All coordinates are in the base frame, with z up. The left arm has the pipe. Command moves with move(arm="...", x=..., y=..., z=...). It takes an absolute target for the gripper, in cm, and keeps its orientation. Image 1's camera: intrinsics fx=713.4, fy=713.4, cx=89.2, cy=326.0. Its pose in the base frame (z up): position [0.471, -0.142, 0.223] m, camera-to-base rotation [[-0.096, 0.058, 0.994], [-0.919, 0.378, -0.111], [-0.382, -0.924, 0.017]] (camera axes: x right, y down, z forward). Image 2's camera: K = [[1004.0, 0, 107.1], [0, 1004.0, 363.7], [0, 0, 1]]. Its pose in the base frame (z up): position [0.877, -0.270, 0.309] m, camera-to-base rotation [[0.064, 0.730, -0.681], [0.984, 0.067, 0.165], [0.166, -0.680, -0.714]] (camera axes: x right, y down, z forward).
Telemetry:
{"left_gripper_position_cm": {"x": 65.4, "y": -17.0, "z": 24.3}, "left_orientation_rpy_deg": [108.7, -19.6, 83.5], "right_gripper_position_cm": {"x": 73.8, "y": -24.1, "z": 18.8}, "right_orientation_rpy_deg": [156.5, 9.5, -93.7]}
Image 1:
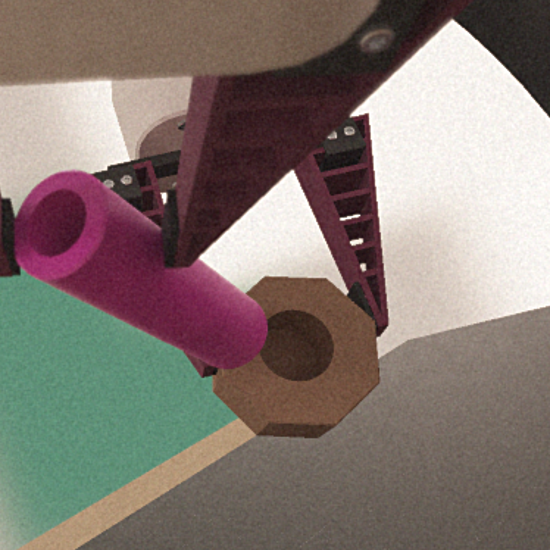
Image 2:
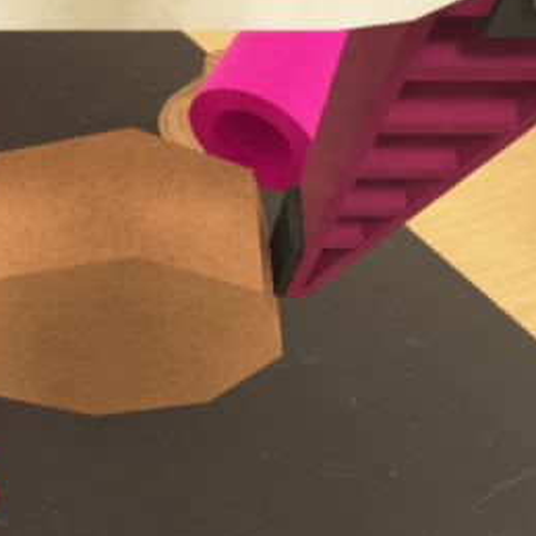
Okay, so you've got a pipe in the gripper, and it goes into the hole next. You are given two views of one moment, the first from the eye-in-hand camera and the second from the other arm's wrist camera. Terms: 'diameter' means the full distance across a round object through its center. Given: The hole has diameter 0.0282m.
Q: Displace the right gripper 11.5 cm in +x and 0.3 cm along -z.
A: move(arm="right", x=85.3, y=-24.1, z=18.5)

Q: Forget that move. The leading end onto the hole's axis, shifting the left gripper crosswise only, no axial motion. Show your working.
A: Now at {"x": 65.4, "y": -17.0, "z": 24.3}
Move by {"x": -0.3, "y": -2.4, "z": -1.1}
x: 65.4 - 0.3 = 65.1
y: -17.0 - 2.4 = -19.4
z: 24.3 - 1.1 = 23.2
So: move(arm="left", x=65.1, y=-19.4, z=23.2)
